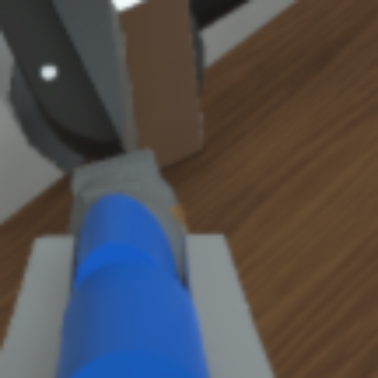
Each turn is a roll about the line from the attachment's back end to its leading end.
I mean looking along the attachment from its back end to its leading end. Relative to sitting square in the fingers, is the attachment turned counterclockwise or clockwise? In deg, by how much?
Counterclockwise, 14 degrees
